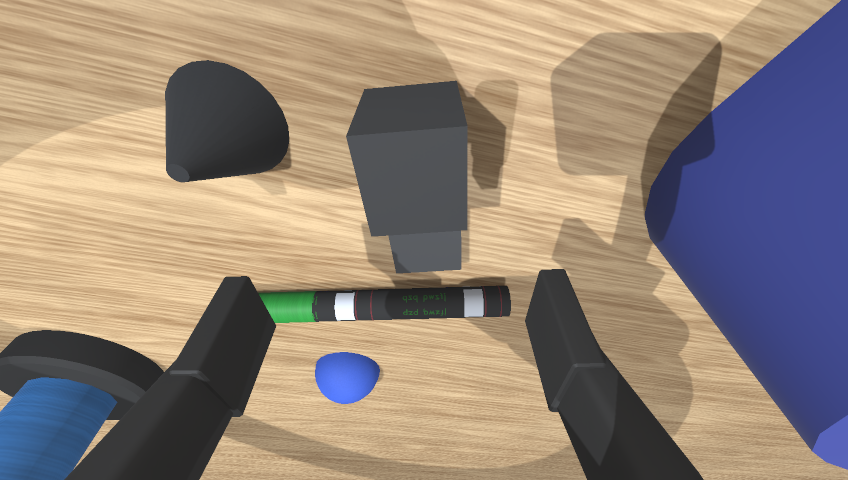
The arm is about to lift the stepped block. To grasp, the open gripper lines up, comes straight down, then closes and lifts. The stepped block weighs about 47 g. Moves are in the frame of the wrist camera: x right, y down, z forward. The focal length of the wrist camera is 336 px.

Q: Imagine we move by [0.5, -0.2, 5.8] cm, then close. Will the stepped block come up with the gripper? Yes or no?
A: No

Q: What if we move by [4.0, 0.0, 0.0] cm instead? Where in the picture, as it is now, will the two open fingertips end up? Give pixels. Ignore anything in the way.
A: [400, 302] and [668, 296]

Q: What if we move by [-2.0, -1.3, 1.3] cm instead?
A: [225, 255] and [458, 250]

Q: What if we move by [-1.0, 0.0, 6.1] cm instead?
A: [305, 279] and [469, 275]

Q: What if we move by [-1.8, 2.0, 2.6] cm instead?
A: [250, 343] and [460, 339]

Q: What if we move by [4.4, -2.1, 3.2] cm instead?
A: [415, 234] and [617, 229]

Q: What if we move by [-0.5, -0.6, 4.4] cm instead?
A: [302, 268] and [486, 264]

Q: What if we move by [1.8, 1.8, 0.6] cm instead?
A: [330, 356] and [581, 351]

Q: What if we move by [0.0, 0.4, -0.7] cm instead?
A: [252, 323] and [539, 317]
